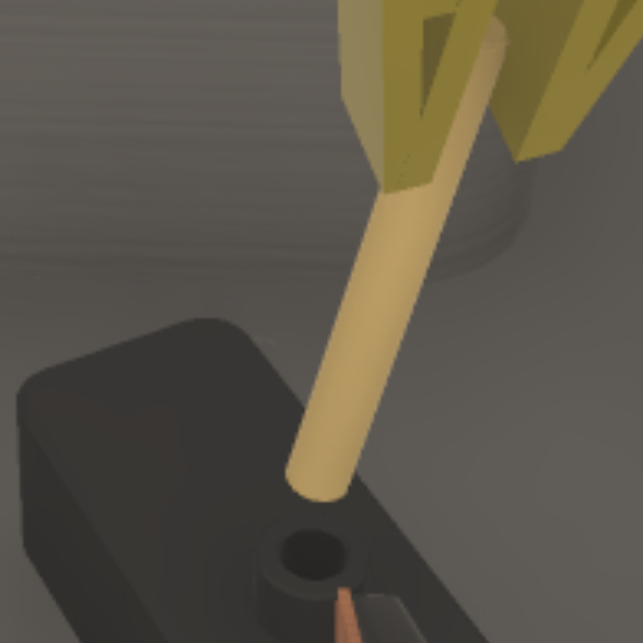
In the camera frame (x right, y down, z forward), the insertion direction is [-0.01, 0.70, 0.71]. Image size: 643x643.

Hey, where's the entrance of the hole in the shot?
[313, 552]
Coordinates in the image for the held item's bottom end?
[315, 482]
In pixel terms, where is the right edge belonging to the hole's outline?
[347, 555]
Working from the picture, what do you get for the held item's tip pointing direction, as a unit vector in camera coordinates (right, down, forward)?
[-0.19, 0.72, 0.66]
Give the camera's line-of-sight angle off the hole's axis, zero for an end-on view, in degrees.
41°
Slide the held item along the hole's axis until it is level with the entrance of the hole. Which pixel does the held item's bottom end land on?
[308, 553]
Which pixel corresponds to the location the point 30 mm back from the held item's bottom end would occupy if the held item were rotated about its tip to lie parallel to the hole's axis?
[339, 245]
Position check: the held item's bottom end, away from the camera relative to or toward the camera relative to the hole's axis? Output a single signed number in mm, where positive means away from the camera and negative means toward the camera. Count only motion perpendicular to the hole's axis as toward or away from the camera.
-0.3
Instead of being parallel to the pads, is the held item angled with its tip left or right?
left
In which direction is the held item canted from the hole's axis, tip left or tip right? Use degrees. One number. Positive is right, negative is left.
-10
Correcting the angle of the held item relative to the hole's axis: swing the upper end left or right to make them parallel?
left
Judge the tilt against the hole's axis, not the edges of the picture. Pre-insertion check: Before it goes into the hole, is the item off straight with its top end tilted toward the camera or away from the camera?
Its top end is tilted 4° away from the camera.
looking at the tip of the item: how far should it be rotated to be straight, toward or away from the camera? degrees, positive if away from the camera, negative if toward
+4°
